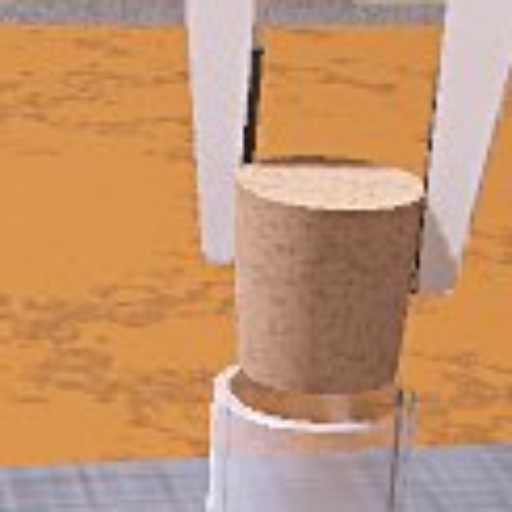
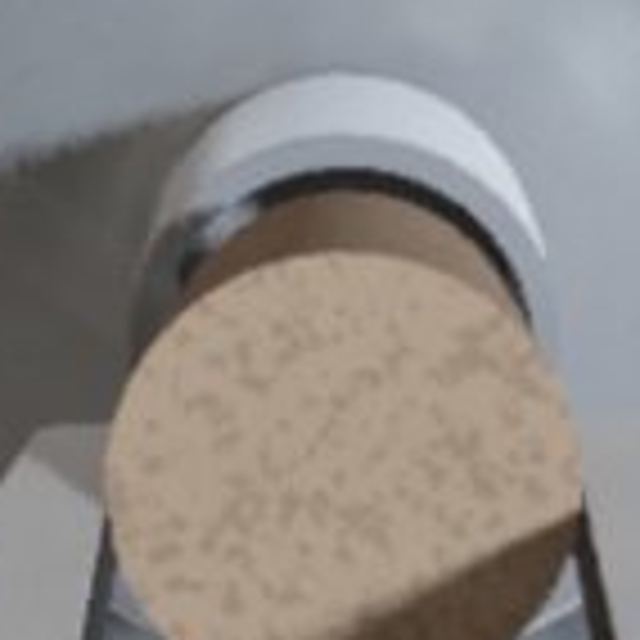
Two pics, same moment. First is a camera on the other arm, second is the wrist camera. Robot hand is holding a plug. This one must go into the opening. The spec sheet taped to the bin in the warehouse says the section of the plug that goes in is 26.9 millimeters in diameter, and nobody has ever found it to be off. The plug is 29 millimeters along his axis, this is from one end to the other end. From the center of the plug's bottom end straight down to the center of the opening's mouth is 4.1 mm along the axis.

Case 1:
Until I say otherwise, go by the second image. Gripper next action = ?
It's lined up and straight, so guide it straight in.
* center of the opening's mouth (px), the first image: [315, 389]
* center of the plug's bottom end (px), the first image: [317, 364]
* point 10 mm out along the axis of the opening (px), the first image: [319, 329]
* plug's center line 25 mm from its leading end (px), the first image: [328, 209]
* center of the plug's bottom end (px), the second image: [345, 367]
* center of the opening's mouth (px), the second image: [345, 352]
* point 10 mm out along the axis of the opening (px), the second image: [346, 387]
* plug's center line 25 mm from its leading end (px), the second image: [344, 466]
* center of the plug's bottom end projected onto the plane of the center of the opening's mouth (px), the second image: [345, 353]
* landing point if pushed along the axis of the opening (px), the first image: [315, 389]
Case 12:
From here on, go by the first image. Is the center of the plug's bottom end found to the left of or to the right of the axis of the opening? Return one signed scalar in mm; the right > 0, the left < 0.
0.0
